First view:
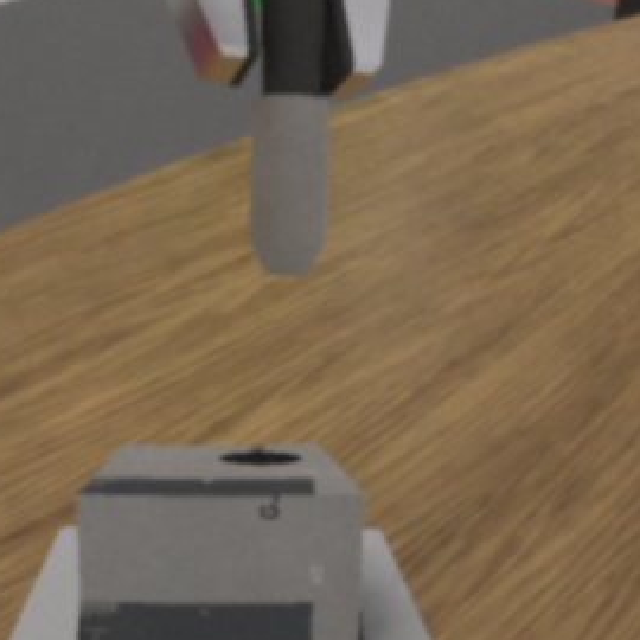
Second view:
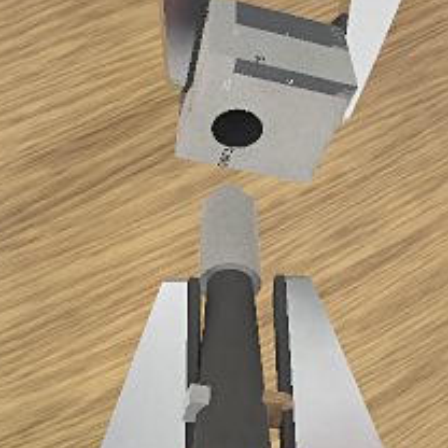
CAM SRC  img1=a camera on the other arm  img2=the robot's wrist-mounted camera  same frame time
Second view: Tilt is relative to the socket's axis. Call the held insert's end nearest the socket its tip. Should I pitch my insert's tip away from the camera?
No.
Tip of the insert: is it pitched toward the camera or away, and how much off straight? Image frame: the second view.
Away, 7.8°
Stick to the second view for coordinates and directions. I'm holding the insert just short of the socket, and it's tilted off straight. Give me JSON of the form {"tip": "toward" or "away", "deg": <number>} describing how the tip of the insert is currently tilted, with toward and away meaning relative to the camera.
{"tip": "away", "deg": 7.8}
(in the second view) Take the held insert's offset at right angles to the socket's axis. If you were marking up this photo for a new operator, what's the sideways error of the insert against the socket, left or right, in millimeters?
Left, 2 mm
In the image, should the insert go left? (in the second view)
No
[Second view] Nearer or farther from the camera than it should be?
nearer
